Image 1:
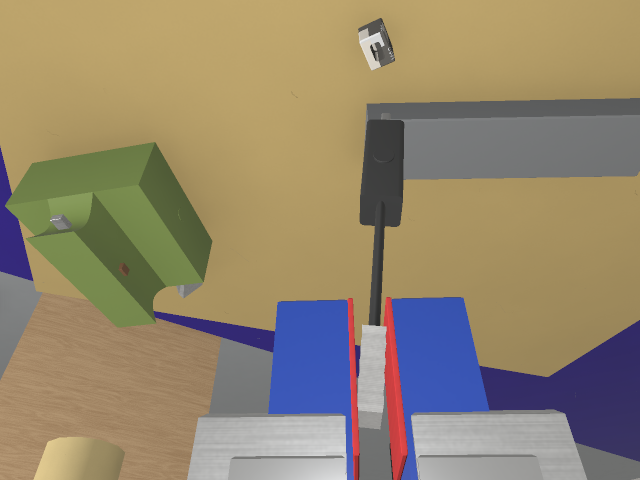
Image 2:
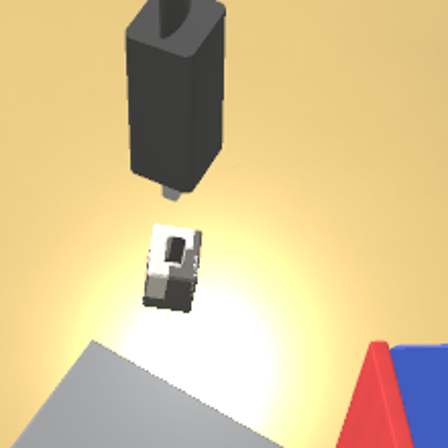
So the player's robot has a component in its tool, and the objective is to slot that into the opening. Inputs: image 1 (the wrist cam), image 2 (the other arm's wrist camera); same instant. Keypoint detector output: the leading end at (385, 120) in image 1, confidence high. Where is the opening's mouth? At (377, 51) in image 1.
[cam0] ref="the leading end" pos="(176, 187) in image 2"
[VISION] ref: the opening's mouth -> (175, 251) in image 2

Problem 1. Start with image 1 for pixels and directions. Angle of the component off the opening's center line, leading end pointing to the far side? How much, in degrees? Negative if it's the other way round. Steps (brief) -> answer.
If it were straight, the component would be seen about 35° from end-on
It's seen about 38° from end-on
Its tail end leans 38 - 35 = 3° to the far side, so its leading end points to the near side
Answer: -3

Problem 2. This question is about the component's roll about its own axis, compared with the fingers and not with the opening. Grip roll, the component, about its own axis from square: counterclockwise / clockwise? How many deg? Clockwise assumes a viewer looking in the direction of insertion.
0 degrees

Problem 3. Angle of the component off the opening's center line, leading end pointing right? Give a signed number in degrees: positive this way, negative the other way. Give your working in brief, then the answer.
Leading end at (385, 120)
50 mm back along its center line: (377, 261)
If it were straight, that would be at (404, 254)
The difference has a component of 27.6 px left
At about 4.57 px/mm, that's 27.6 / 4.57 = 6.0 mm
Its tail end leans asin(6.0 / 50) = 7° that way, so its leading end points right
Answer: +7

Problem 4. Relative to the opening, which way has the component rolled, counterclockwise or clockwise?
clockwise

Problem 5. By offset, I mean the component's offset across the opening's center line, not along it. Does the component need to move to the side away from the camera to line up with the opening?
No

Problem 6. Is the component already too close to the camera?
No
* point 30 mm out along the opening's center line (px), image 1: (385, 106)
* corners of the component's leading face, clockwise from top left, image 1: (381, 112), (390, 112), (389, 127), (380, 127)
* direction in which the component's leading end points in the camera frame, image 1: [0.12, -0.79, 0.60]
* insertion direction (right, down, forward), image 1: [0.01, -0.75, 0.66]
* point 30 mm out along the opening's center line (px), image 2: (199, 132)
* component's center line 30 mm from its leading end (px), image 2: (175, 47)
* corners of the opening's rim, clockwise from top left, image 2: (167, 235), (187, 238), (184, 267), (163, 264)
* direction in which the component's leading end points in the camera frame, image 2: [0.16, 0.65, 0.74]
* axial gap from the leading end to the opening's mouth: 25.2 mm
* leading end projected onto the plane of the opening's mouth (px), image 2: (157, 285)
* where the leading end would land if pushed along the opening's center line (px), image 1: (379, 74)
